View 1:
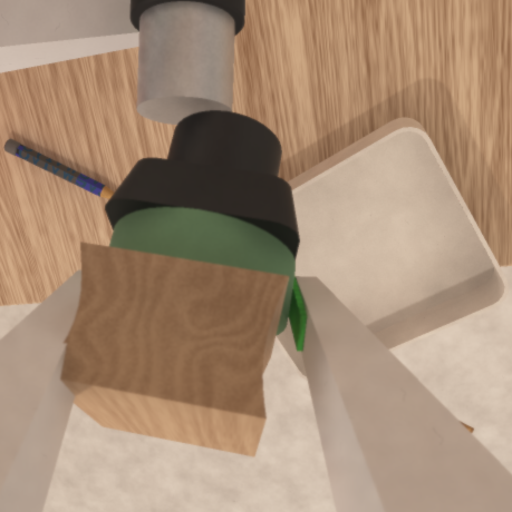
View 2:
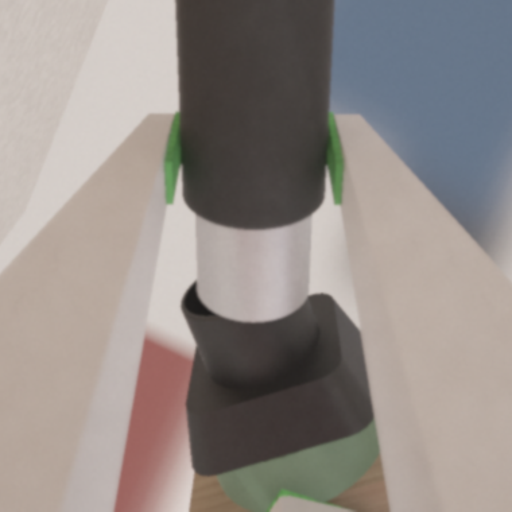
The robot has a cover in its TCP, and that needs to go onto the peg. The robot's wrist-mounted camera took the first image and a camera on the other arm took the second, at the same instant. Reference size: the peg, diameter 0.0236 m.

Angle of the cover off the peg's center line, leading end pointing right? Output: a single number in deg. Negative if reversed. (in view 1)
10

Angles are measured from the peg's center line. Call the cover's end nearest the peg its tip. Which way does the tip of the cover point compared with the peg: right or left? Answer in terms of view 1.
Right

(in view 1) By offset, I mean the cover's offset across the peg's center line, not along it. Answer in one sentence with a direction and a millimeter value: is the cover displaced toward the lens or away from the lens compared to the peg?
It is displaced 2.9 mm away from the lens.

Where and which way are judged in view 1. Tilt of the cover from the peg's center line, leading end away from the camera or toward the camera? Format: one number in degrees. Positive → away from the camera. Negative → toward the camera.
20

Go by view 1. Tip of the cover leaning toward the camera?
No

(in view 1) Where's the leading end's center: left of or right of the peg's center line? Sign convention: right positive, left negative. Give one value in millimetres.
10.9
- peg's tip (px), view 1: (184, 112)
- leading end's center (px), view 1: (227, 144)
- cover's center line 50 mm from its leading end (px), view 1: (186, 331)
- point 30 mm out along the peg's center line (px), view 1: (181, 232)
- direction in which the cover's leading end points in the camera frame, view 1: [0.20, -0.91, 0.36]
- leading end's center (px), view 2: (236, 282)
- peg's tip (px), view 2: (253, 284)
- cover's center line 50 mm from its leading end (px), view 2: (308, 457)
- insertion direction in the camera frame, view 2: [0.01, -0.92, -0.39]
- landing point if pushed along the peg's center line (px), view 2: (236, 255)
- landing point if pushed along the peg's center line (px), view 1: (228, 116)

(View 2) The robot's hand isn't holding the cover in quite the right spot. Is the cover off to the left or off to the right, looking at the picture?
It's off to the left.

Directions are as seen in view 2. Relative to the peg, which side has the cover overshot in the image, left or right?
Left
